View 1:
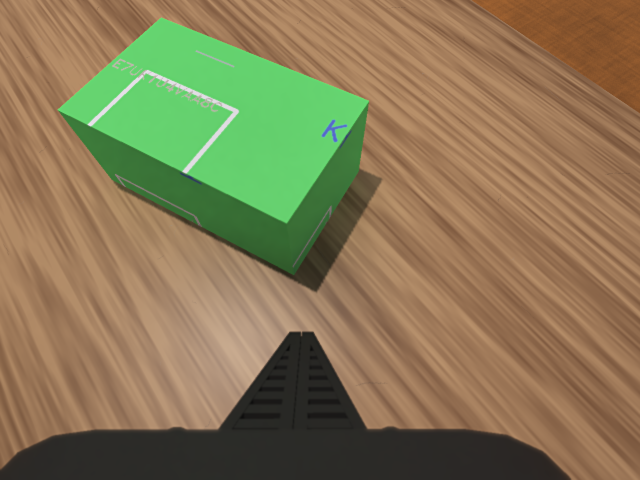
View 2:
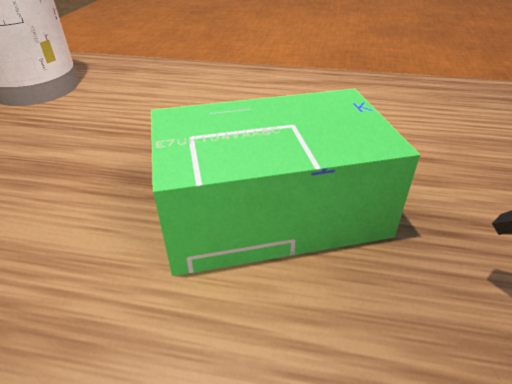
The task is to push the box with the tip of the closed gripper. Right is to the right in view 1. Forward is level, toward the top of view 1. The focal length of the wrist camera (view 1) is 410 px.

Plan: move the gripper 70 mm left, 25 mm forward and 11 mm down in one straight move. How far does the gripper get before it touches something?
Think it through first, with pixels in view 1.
Path of the gripper's tip: [301, 338] to [121, 278]
Height above the table: 30 mm to 19 mm
Nothing is in the way.
Answer: All the way
